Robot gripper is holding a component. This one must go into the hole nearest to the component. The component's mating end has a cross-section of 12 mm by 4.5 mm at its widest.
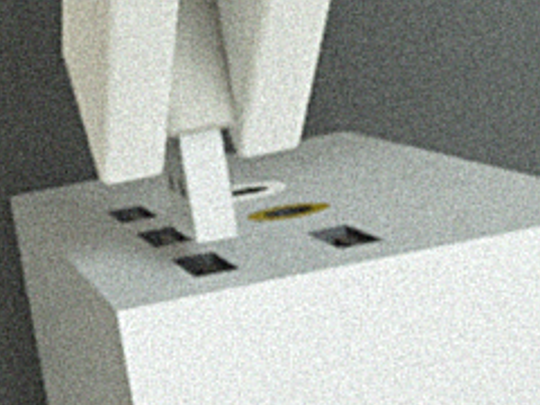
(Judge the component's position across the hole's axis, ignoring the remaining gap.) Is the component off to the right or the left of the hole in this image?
The right
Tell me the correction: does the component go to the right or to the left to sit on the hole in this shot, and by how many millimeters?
To the left, 0.7 millimeters
